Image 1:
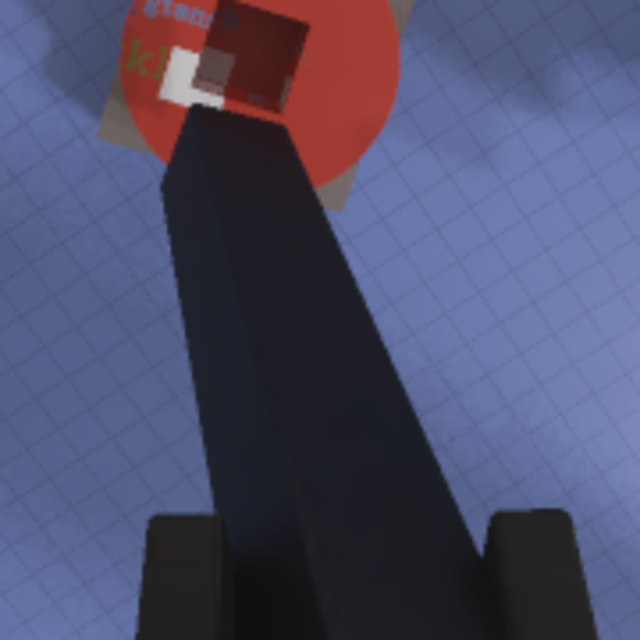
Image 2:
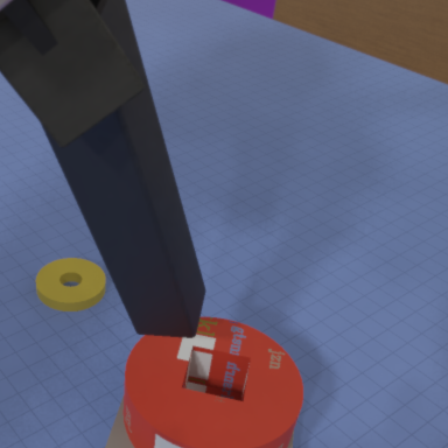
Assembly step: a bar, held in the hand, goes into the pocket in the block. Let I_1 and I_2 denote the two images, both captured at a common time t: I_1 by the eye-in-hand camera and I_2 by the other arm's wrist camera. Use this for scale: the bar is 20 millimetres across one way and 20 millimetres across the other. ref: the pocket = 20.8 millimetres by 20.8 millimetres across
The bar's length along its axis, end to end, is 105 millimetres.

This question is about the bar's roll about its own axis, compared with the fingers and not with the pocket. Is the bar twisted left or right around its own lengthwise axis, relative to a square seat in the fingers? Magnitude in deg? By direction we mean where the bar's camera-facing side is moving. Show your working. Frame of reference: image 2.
Across its tip, its midline runs from [142, 309] to [201, 312]
Square in the fingers, that would run from [141, 319] to [200, 301]
So it's rolled about 25° left
Answer: Left, 25 degrees
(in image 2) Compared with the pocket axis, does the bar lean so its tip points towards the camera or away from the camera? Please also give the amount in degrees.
Away, 14 degrees
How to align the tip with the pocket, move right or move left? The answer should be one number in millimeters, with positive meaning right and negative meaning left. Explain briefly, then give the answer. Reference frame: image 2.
Tip at [171, 310], pocket at [216, 372]
Gap along the axis ≈ 24.2 mm
Pushed straight in, it lands at [165, 361]
Its miss has a component of 52.2 px left
Scale that way ≈ 2.9 px/mm
Offset = 52.2 / 2.9 = 18.0 mm
Answer: +18.0
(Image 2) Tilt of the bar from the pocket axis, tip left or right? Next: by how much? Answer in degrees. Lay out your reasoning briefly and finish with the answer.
Tip at [171, 310]
50 mm back along its center line: [131, 202]
If it were straight, that would be at [185, 175]
The difference has a component of 47.1 px left
At about 3.71 px/mm, that's 47.1 / 3.71 = 12.7 mm
Its back end leans asin(12.7 / 50) = 15° that way, so its tip points right
Answer: Right, 15 degrees
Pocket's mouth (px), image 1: [250, 55]
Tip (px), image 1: [223, 158]
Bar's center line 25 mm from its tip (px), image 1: [245, 232]
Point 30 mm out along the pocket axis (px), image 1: [251, 73]
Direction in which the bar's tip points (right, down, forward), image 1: [-0.17, -0.43, 0.89]
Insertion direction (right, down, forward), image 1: [0.00, -0.14, 0.99]
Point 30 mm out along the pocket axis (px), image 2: [229, 308]
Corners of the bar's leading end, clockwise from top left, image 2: [149, 285], [206, 287], [195, 338], [135, 334]
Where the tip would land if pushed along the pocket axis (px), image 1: [225, 134]
